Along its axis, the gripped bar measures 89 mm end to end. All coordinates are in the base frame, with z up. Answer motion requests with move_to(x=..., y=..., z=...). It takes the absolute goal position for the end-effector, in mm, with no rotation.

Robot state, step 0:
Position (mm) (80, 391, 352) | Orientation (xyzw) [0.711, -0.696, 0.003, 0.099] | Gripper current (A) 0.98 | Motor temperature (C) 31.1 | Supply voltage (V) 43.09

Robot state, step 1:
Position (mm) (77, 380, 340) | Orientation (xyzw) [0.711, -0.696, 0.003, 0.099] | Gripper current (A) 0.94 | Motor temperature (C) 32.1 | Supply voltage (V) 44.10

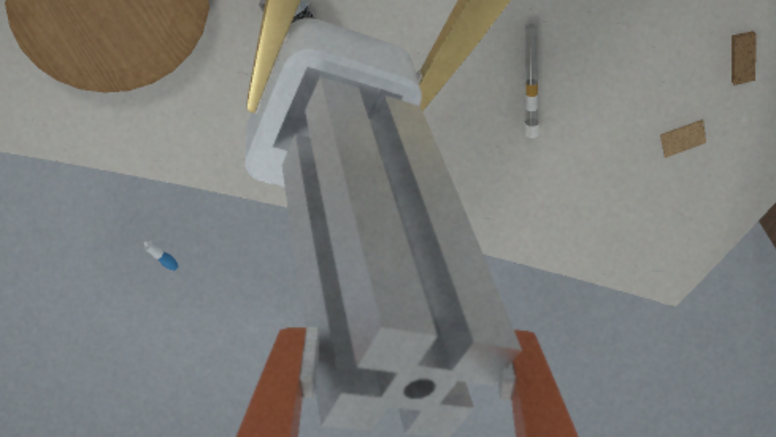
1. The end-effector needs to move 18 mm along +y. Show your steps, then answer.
Now at (77, 380, 340)
Move by (0, 18, 0)
x: 77 + 0 = 77
y: 380 + 18 = 398
z: 340 + 0 = 340
=> move_to(x=77, y=398, z=340)
